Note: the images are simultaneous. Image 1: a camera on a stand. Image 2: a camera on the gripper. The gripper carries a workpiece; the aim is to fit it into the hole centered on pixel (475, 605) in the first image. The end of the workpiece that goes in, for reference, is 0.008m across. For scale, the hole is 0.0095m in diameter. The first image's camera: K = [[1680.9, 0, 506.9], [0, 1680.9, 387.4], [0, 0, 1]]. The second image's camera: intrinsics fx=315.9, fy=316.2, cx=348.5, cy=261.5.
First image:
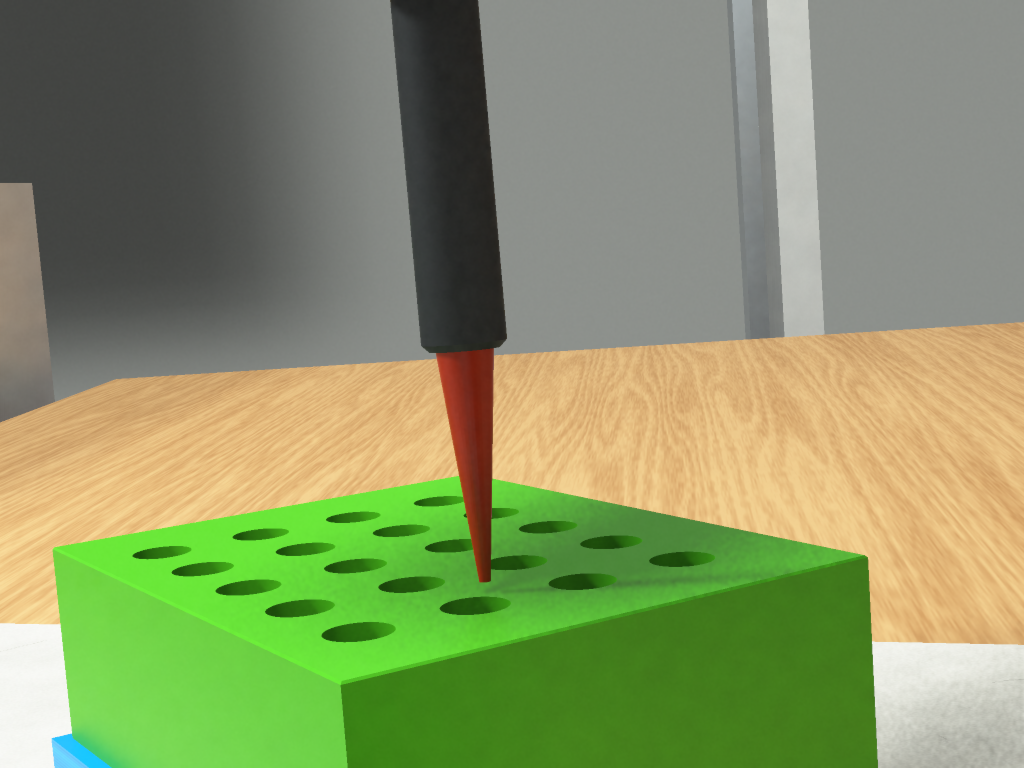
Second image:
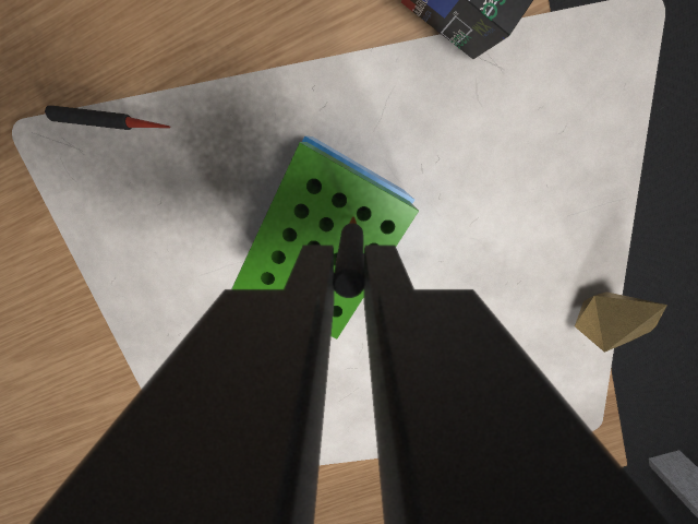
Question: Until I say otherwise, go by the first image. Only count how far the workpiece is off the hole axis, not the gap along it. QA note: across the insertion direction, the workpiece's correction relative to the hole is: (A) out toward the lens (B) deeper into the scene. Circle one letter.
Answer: A

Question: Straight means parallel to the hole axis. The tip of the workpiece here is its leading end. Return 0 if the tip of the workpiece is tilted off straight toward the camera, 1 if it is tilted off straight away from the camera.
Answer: 0

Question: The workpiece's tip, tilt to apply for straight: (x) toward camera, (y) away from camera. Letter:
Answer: y

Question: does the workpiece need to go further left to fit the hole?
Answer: yes
